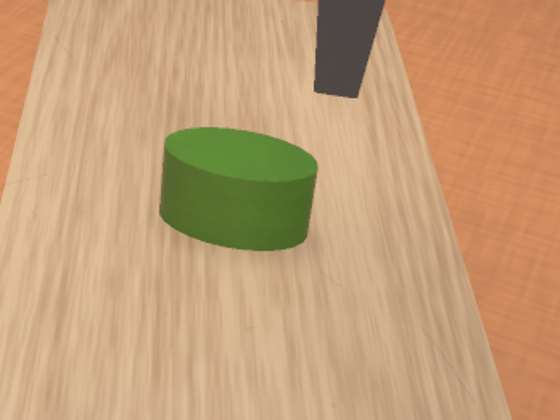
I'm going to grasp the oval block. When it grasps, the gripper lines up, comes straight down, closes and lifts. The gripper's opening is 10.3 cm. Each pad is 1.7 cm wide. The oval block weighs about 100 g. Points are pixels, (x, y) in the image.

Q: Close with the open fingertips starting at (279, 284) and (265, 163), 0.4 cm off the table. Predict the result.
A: It's held firmly, and lifts cleanly.
